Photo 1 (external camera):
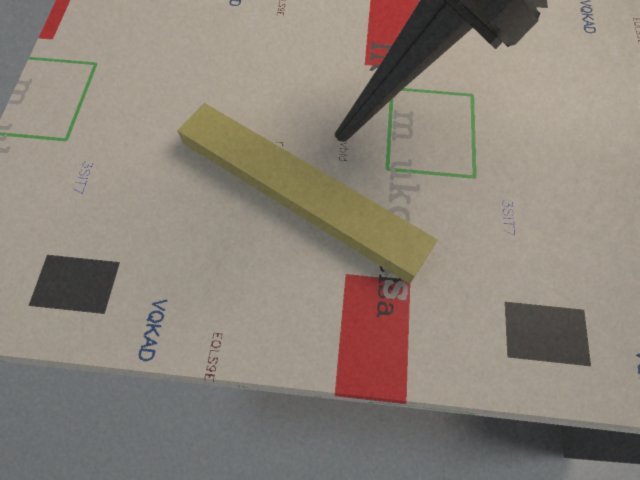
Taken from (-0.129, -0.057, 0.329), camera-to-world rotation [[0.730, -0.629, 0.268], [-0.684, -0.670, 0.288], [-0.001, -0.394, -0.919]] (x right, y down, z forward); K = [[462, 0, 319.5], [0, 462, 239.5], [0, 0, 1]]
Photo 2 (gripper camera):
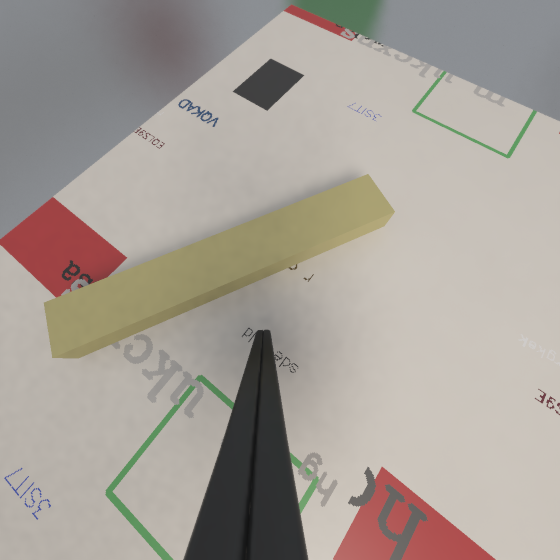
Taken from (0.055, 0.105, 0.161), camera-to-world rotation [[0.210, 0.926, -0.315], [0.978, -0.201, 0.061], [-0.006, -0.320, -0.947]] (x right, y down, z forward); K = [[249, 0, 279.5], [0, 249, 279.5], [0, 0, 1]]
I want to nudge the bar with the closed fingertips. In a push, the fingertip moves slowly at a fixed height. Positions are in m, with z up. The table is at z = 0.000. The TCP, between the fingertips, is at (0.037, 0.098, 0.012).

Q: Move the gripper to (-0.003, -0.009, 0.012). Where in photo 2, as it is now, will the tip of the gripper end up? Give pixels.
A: (80, 307)

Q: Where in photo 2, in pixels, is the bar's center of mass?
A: (232, 260)

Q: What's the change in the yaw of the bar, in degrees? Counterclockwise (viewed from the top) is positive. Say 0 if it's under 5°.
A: -11

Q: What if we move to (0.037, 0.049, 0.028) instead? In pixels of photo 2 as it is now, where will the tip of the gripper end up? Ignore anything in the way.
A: (168, 352)
